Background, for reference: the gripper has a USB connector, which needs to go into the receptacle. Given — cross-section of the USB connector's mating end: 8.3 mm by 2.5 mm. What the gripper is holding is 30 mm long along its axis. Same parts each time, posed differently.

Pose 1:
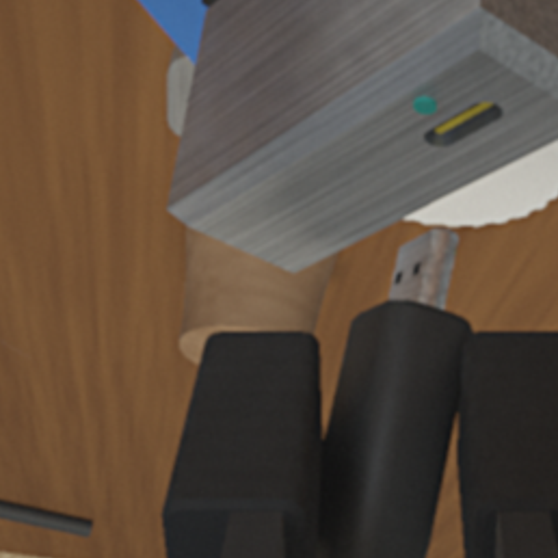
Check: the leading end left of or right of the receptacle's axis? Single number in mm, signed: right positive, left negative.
-1.9
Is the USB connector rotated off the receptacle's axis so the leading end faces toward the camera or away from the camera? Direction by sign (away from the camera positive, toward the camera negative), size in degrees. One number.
-9
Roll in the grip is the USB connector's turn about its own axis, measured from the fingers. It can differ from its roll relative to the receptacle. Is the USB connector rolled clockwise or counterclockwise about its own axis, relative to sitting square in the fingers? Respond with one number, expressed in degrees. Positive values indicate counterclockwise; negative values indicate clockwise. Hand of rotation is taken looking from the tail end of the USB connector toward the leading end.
-24
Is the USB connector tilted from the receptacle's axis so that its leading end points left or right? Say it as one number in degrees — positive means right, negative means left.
6
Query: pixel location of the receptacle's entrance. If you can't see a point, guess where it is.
(462, 125)

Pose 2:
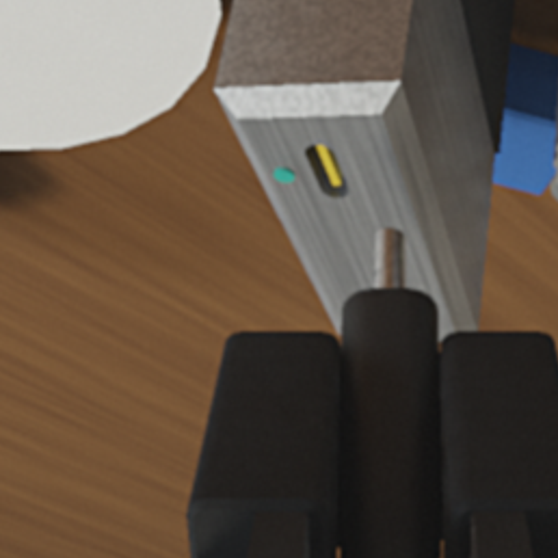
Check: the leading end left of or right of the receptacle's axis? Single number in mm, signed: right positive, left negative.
6.6
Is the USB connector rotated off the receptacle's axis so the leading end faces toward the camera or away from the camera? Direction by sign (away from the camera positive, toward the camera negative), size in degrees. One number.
5
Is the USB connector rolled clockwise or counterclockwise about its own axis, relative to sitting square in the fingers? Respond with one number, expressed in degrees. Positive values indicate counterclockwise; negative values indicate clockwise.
0
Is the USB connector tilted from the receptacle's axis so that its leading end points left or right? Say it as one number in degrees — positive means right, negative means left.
-6
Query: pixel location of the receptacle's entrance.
(327, 172)

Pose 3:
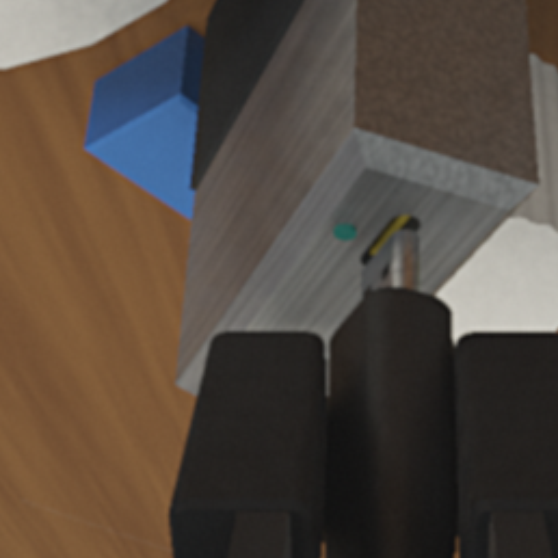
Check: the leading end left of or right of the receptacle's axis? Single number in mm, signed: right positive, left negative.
0.0
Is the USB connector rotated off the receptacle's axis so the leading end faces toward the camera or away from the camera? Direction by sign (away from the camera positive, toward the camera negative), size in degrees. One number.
0
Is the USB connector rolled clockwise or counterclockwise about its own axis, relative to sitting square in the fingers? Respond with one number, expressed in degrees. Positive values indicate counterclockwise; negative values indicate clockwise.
-26
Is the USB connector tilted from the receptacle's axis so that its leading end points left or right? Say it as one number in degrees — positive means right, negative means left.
0
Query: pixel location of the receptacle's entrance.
(389, 242)

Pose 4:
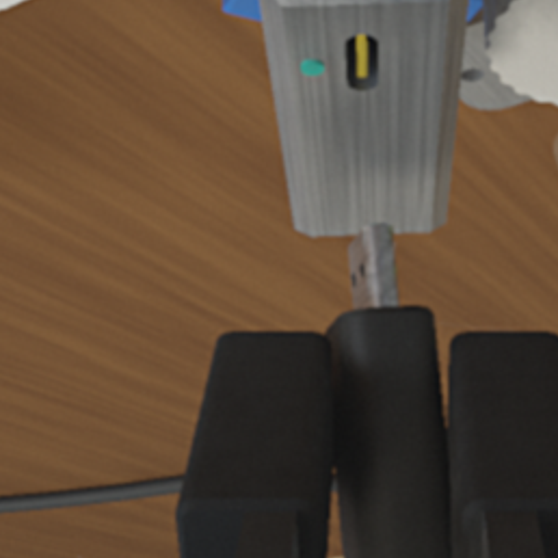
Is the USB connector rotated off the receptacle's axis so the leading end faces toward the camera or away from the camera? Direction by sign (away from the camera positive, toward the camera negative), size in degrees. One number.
-12
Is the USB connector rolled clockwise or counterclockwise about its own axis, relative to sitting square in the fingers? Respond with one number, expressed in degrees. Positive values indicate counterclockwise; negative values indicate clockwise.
-13
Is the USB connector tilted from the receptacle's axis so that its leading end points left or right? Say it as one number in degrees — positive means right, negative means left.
-3
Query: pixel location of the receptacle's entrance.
(362, 63)

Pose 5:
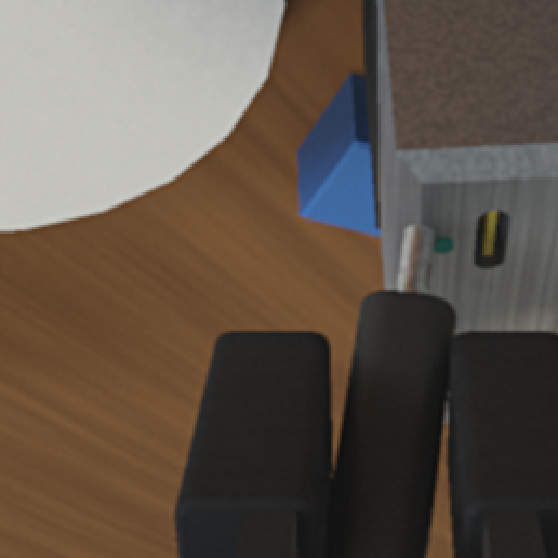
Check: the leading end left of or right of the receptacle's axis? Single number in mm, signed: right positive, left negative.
-6.2
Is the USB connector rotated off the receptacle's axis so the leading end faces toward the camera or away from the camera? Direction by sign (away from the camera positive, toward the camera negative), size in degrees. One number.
-5
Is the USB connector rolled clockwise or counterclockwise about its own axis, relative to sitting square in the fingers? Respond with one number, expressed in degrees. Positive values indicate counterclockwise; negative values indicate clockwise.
0
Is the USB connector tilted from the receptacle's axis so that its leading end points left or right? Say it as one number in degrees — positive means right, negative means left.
12
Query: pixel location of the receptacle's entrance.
(491, 240)

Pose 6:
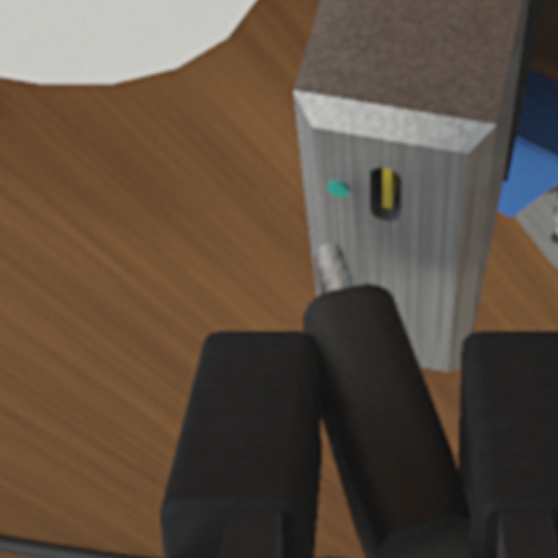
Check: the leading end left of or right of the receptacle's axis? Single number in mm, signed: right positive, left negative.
-2.9
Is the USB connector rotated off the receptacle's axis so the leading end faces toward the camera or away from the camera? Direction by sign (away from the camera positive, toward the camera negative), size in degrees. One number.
21
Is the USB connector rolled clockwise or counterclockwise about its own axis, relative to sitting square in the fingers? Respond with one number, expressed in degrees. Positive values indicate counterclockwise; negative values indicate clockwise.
1
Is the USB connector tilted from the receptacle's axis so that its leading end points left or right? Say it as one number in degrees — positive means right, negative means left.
-23
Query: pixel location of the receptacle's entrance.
(385, 195)

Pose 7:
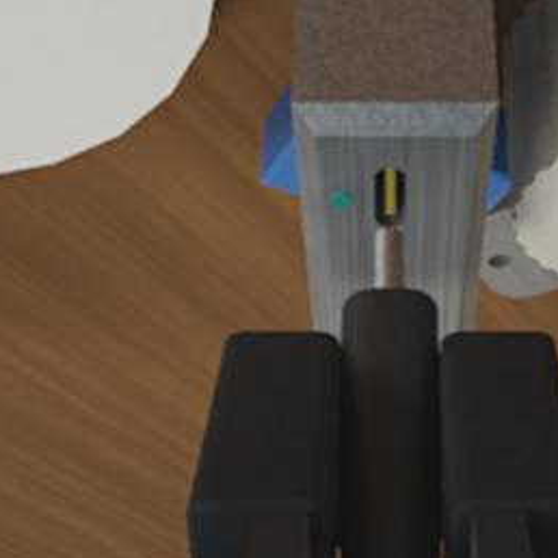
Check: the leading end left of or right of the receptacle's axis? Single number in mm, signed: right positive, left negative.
0.0
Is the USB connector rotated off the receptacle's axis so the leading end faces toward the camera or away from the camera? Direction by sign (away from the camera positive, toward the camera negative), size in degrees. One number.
0
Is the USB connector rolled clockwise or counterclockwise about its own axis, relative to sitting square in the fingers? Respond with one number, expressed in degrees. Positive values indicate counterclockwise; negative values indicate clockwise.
0
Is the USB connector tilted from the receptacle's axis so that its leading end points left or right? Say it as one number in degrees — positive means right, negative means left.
0
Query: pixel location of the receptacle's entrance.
(390, 198)

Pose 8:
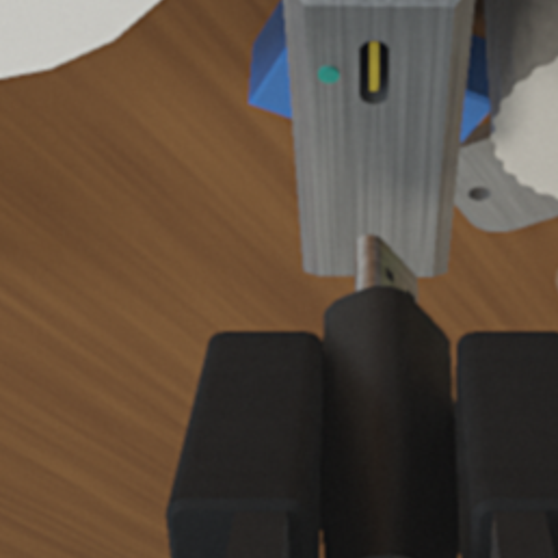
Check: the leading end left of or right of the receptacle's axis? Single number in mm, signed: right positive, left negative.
1.2
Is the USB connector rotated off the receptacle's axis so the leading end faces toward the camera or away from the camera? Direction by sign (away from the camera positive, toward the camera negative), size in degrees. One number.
4
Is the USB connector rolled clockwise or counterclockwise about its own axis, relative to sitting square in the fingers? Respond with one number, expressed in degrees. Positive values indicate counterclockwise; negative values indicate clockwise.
30
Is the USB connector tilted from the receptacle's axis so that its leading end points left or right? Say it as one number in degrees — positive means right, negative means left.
-1
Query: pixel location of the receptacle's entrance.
(374, 73)
